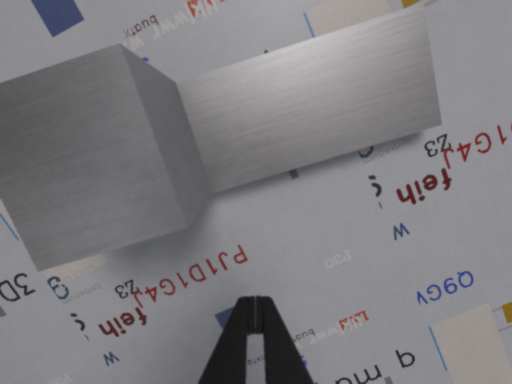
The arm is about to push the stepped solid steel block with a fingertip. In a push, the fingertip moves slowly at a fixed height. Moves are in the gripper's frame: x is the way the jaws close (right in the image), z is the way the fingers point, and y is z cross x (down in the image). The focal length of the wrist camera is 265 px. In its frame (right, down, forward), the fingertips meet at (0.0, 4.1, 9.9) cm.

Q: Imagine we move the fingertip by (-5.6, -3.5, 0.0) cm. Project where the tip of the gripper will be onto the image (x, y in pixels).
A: (93, 211)

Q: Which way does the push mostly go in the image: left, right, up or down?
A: left

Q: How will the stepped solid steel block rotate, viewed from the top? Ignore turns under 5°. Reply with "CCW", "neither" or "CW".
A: CW

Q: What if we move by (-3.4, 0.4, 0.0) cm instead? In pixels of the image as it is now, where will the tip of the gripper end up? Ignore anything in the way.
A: (164, 310)

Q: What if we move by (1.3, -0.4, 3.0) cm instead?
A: (281, 255)

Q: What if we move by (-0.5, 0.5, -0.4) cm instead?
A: (242, 320)
